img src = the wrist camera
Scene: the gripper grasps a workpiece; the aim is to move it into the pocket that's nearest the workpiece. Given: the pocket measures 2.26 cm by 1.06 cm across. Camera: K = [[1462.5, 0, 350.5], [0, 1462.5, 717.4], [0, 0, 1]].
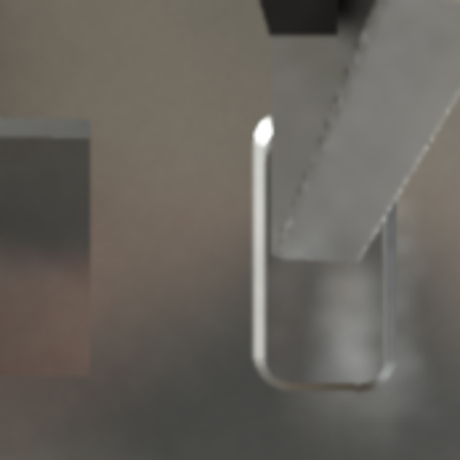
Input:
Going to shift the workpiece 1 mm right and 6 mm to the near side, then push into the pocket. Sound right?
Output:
No. Swing the workpiece's rear end 8 degrees left, pivoting on its leading end. Then make that move, and guide it straight in.

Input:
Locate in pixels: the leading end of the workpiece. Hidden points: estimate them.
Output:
(315, 142)

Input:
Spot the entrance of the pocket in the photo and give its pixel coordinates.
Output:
(325, 250)

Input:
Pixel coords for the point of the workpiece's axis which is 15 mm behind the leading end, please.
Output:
(350, 57)

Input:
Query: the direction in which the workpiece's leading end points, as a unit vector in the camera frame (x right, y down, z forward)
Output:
[-0.19, 0.01, 0.98]

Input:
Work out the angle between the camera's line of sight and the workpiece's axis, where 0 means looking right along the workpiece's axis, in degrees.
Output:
24

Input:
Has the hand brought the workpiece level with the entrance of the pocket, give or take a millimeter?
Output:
No

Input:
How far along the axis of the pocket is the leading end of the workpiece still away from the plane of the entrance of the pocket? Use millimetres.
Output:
9 mm

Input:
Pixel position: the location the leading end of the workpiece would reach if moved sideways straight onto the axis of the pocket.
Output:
(328, 215)

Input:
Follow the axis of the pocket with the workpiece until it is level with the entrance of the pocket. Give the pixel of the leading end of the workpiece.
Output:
(313, 183)

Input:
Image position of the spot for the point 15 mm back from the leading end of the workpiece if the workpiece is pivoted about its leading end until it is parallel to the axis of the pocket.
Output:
(320, 58)
